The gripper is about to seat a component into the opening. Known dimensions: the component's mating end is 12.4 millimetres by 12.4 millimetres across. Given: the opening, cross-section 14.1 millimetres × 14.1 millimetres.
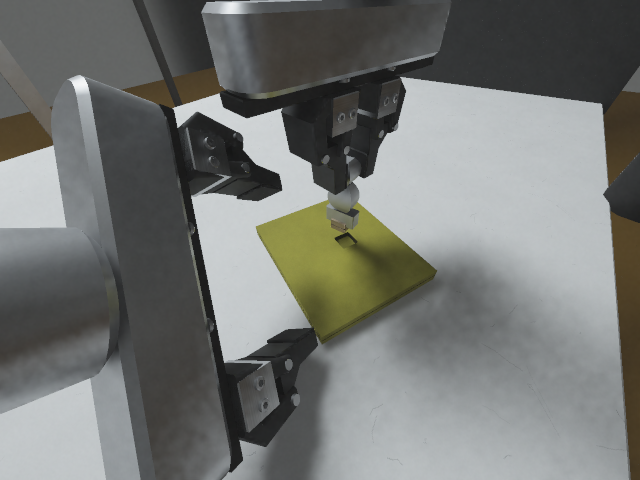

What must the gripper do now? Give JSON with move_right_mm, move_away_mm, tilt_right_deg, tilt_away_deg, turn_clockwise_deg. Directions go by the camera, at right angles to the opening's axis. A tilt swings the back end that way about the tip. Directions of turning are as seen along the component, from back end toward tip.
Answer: {"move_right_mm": 3.9, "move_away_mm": -2.0, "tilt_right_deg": -1, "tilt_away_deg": -1, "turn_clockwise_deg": 25}
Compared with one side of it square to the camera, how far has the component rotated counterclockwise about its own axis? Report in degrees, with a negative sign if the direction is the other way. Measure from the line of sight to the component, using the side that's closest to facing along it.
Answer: -29
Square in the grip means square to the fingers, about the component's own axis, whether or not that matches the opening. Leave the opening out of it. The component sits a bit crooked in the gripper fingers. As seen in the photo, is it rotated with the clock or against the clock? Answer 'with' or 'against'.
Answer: against
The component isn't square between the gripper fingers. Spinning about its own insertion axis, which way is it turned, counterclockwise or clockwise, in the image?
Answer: counterclockwise
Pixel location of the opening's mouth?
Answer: (345, 240)
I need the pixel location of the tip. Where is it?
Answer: (341, 226)
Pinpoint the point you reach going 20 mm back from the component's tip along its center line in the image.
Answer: (342, 205)
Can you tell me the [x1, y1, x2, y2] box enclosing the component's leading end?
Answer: [330, 219, 352, 233]
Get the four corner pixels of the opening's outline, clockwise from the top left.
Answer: (333, 237), (348, 231), (358, 242), (343, 248)
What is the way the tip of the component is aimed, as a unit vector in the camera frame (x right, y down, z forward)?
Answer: [0.01, 0.72, 0.70]
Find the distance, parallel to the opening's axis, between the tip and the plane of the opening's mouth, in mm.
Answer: 12.7 mm
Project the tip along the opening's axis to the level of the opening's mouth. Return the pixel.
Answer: (341, 237)
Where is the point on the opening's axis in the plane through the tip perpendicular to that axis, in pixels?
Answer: (346, 228)
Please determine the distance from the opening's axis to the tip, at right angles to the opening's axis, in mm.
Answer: 4.4
